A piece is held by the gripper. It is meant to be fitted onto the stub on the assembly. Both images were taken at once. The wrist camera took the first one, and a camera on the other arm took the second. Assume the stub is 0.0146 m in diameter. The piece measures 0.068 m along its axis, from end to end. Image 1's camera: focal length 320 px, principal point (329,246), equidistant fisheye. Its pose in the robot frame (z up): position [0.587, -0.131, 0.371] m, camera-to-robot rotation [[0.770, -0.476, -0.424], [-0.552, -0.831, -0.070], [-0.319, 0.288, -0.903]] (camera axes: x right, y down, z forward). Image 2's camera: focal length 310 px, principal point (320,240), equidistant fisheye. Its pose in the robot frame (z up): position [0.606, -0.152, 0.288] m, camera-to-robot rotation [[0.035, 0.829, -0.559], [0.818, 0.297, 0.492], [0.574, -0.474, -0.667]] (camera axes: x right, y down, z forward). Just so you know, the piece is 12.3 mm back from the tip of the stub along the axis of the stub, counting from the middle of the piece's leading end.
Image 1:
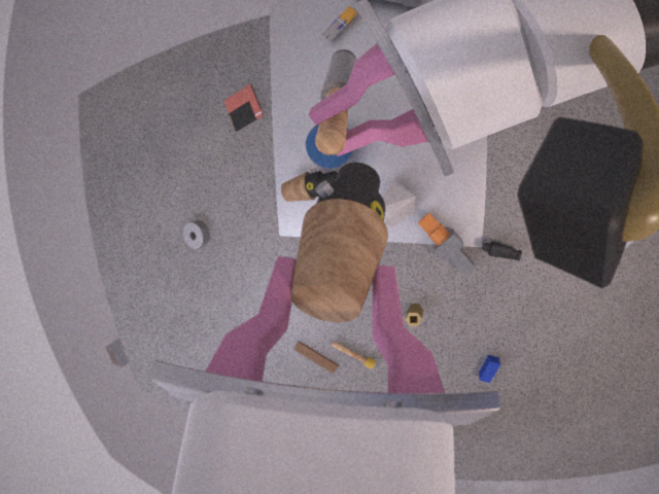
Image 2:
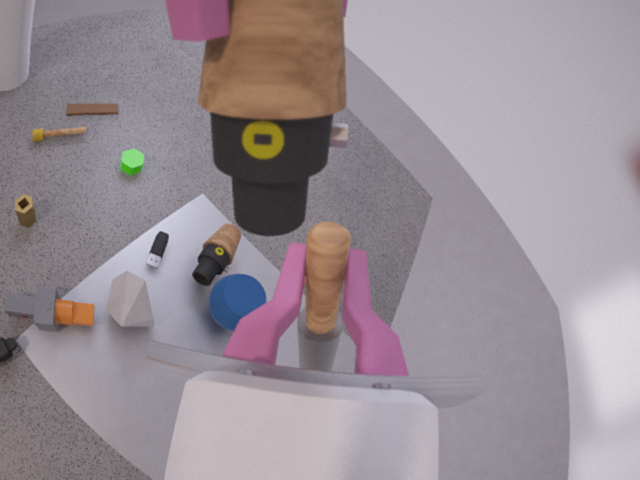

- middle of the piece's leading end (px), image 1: (358,179)
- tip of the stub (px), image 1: (330,144)
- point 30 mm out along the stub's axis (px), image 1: (324,180)
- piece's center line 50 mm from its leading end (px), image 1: (336,263)
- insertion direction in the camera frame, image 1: [0.08, -0.74, 0.66]
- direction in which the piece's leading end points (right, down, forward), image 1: [0.22, -0.75, 0.62]
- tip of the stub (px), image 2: (329,233)
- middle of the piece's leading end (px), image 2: (269,214)
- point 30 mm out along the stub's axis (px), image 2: (336,155)
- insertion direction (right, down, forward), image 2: [-0.04, 0.67, 0.74]
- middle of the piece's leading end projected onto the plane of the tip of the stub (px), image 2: (272,242)
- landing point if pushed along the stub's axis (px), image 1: (358,165)

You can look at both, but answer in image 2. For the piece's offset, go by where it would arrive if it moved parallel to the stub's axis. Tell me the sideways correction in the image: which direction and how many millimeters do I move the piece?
Right, 18 mm

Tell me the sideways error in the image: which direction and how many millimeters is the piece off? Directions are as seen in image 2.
Left, 18 mm

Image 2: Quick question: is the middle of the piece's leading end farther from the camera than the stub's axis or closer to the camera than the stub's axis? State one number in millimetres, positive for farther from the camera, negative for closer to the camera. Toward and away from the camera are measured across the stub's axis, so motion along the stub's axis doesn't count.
-4

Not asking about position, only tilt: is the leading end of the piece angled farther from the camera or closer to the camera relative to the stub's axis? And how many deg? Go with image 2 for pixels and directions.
closer, 7.8°

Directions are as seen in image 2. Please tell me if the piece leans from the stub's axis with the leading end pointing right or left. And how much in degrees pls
left, 3.5°

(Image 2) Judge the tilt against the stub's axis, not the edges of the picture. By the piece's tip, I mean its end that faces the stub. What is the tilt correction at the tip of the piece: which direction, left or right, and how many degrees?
Right, 3.5°

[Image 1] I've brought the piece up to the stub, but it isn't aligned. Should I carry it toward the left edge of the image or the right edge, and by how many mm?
The left edge, 15 mm
